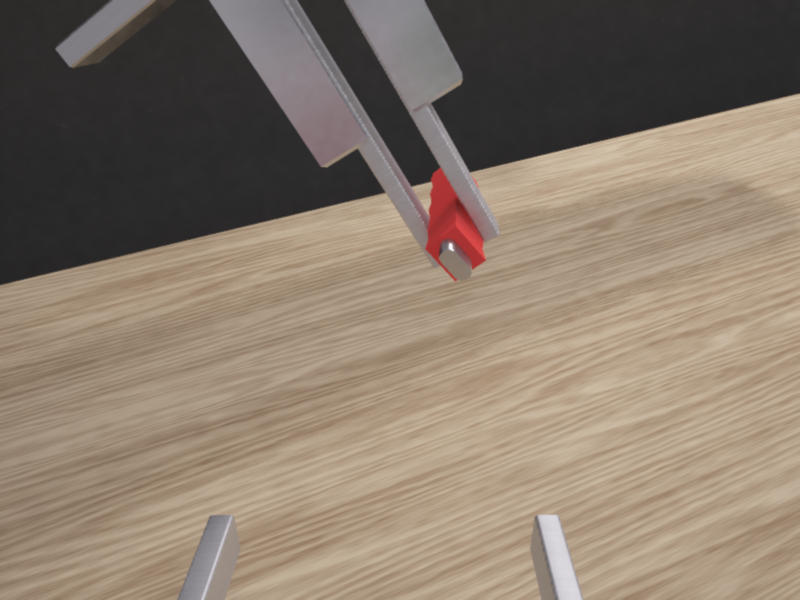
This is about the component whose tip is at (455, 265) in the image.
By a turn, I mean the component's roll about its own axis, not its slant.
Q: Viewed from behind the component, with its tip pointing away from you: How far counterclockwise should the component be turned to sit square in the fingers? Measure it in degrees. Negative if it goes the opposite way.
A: 9

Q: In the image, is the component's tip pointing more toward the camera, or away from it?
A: Toward
